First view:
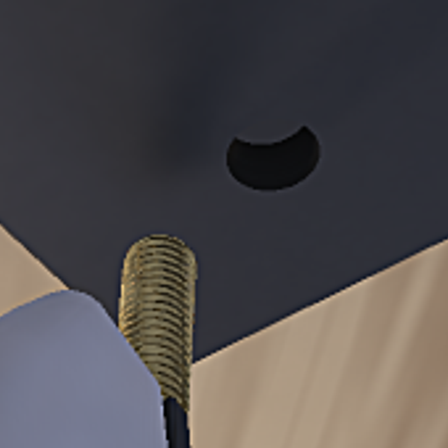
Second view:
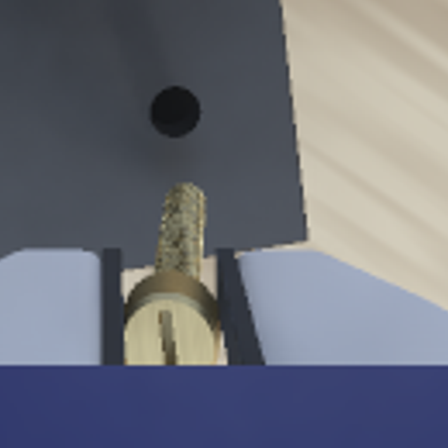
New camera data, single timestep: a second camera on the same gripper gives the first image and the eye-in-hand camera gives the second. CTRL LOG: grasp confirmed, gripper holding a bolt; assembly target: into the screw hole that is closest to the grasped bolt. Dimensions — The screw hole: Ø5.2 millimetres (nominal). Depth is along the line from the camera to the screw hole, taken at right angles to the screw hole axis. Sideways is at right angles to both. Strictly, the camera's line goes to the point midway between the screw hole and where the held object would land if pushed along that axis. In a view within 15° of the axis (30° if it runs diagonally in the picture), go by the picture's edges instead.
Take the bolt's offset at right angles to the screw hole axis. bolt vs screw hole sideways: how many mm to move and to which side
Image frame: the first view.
6.8 mm, right

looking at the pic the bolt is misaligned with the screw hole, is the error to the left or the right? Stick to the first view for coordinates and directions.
to the left

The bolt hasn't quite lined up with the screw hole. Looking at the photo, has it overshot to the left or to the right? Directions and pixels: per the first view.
It has overshot to the left.

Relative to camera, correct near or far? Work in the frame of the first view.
Near

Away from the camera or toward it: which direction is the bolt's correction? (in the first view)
Toward the camera.

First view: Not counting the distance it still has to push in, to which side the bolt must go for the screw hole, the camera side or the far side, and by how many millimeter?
To the camera side, 3.0 mm.

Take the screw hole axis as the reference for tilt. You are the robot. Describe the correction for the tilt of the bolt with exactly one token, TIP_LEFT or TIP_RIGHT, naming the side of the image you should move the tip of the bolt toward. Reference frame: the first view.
TIP_LEFT

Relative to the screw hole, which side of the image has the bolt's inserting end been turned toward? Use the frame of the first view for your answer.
Right

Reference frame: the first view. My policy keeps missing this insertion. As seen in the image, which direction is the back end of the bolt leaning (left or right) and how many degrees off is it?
Left, 5 degrees

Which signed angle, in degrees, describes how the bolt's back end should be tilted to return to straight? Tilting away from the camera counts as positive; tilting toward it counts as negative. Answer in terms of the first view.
+11°

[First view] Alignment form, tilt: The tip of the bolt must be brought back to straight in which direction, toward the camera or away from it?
The tip must be brought back 11° toward the camera.

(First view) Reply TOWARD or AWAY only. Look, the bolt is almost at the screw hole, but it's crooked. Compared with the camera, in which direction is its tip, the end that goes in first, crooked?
AWAY
